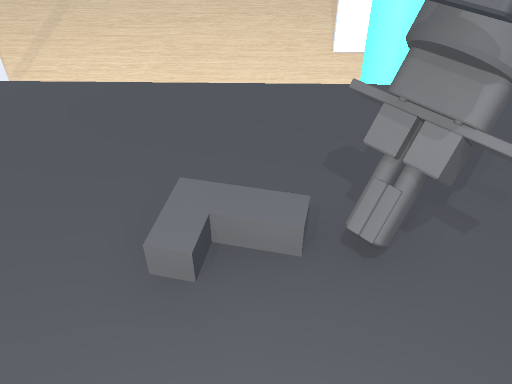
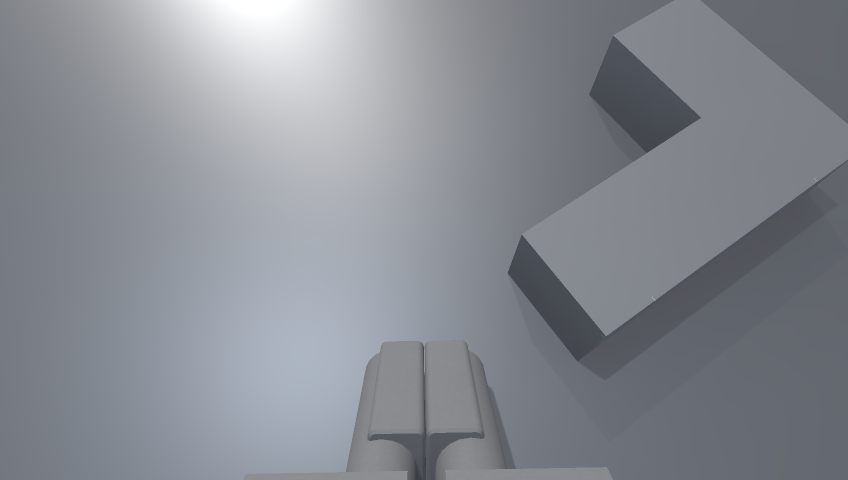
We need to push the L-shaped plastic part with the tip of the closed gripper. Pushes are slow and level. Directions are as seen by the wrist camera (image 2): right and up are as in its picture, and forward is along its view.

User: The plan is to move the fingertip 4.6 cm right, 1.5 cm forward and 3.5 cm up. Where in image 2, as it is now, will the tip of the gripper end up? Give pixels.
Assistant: (608, 234)

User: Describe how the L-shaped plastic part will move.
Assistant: It slides along with almost no turn.
